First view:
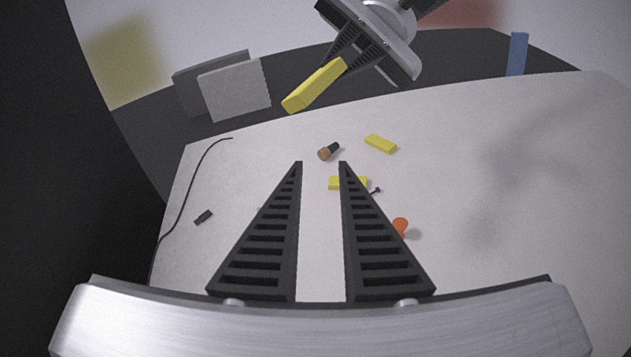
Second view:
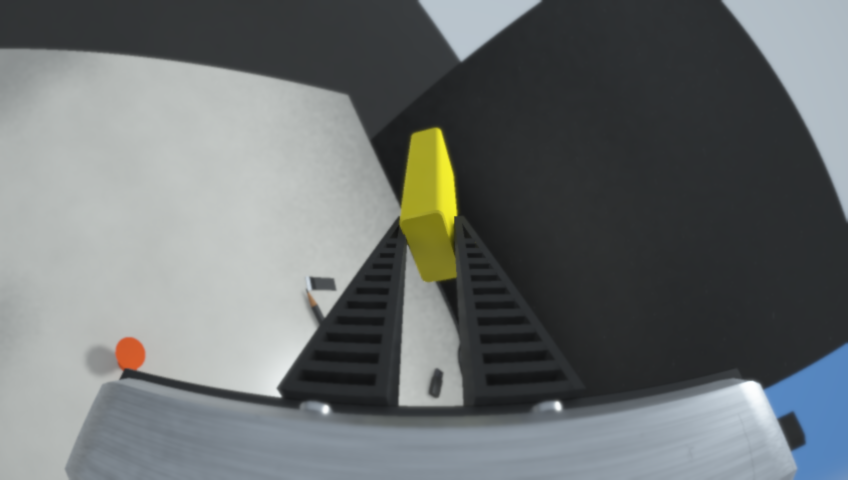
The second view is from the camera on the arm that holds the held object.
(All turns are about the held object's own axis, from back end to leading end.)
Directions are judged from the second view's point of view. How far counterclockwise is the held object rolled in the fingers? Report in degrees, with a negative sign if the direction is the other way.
15
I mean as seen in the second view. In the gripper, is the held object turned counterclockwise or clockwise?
Counterclockwise
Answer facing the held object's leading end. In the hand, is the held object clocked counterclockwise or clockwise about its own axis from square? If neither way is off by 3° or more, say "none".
Clockwise
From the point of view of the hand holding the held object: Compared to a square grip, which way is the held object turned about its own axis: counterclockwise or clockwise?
Counterclockwise
